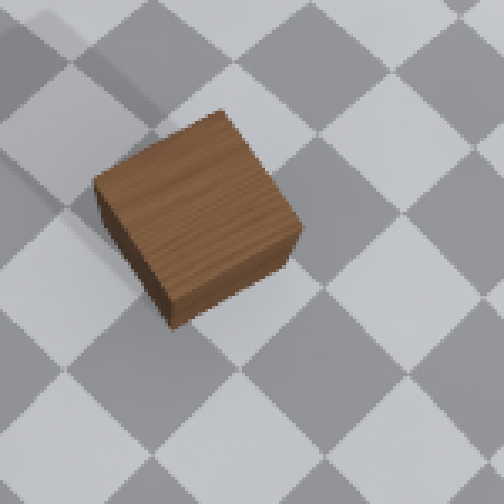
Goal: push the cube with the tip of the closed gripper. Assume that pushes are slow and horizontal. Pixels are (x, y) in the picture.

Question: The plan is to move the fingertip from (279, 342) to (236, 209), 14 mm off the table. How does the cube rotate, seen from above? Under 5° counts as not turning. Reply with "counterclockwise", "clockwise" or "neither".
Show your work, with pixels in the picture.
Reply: In the picture, it goes mostly up.
The center of mass is at (195, 224).
The push's line passes right of the center of mass.
Pushing up, right of the center of mass, turns it counterclockwise.
Answer: counterclockwise
